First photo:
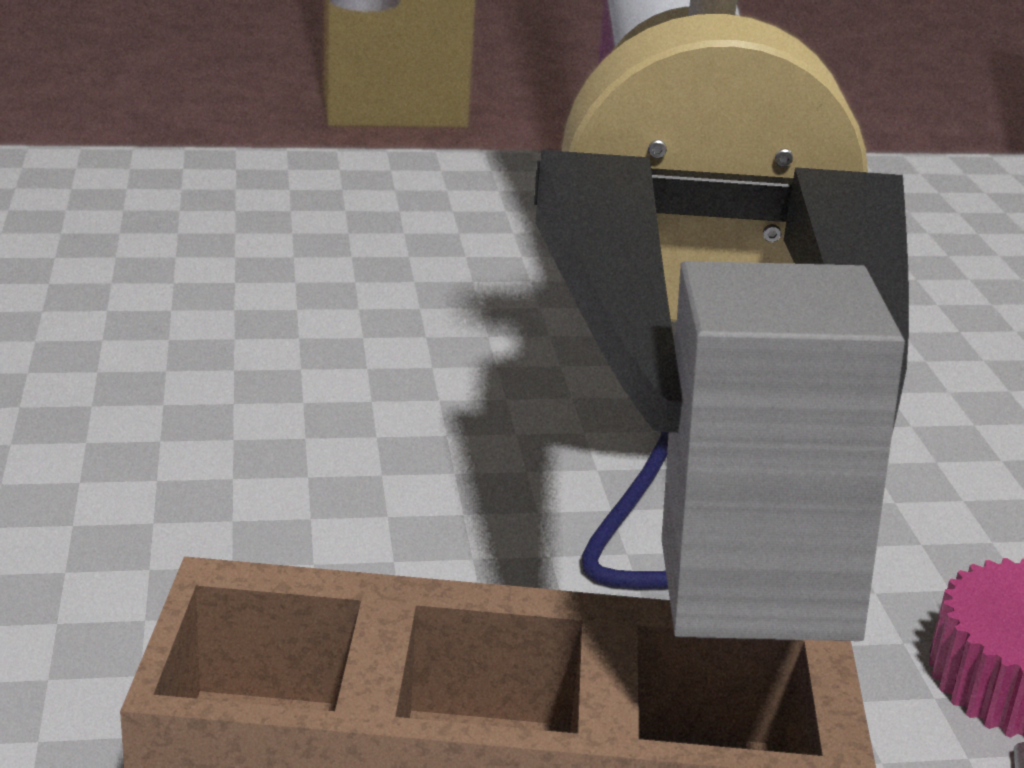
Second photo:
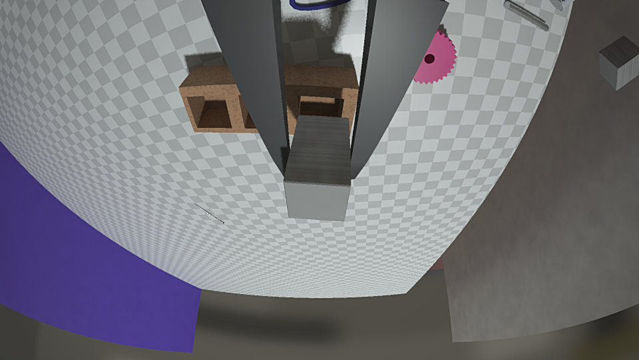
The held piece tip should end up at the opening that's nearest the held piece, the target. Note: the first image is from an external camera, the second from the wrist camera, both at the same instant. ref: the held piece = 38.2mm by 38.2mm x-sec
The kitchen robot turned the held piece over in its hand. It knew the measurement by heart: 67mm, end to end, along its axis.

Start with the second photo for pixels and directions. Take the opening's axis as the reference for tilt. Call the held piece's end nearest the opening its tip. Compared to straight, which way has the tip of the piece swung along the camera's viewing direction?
Away from the camera
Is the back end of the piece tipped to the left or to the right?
left
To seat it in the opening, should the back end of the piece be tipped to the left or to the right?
right
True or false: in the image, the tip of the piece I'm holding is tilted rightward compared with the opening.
True
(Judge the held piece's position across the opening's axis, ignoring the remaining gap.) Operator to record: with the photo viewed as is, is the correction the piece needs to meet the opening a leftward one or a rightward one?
Leftward
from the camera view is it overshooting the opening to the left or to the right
to the right
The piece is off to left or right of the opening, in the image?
Right
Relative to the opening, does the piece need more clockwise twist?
Yes.
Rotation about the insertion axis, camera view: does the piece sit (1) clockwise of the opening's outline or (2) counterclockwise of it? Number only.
2
